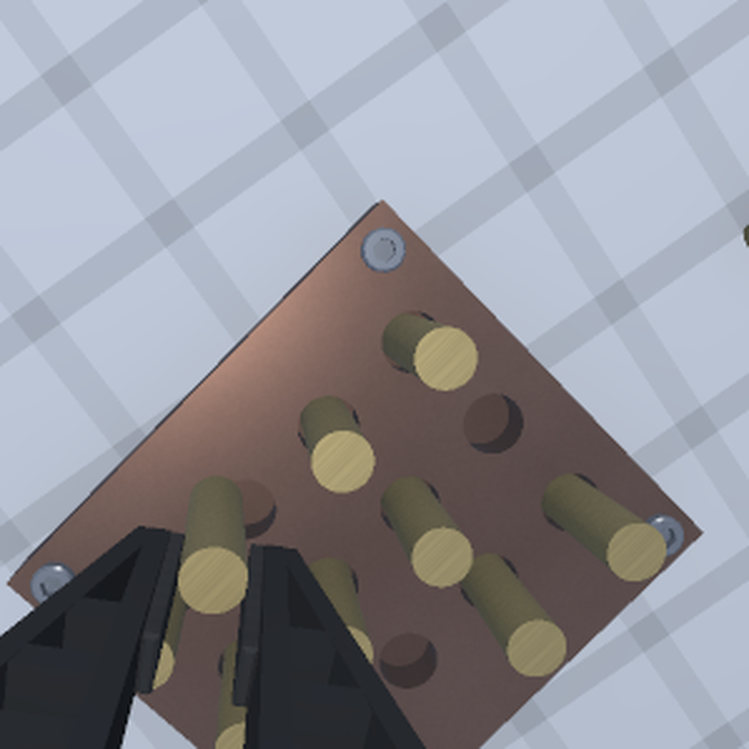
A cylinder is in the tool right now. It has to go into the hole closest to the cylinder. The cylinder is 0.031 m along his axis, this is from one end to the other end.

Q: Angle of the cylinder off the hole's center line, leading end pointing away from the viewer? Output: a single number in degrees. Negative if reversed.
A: 0

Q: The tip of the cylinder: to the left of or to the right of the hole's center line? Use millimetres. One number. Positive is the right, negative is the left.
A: -5

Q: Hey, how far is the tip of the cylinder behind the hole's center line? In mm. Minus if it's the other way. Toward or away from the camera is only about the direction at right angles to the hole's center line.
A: -2

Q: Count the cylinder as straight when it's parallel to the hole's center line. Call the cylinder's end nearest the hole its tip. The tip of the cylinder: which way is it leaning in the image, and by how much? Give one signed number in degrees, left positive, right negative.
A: 3°

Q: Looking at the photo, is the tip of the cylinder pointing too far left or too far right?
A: It's pointing too far left.

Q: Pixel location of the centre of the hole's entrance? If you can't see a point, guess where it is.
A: [245, 509]

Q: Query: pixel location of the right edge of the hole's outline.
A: [276, 513]

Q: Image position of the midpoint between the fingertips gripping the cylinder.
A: [214, 562]

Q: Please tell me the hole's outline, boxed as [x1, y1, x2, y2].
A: [214, 479, 276, 539]

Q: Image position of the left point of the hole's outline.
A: [214, 506]

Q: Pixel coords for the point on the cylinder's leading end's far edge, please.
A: [212, 526]

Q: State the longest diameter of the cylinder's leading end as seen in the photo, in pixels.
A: 53

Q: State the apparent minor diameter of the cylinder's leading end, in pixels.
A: 51

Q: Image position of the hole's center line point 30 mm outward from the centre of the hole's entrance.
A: [240, 581]

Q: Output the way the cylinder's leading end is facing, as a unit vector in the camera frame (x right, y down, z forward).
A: [-0.11, -0.15, 0.98]

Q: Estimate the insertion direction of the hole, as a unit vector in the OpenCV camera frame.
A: [-0.06, -0.14, 0.99]

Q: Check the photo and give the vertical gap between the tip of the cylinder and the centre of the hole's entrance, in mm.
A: 3

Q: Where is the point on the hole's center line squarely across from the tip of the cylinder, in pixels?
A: [245, 516]
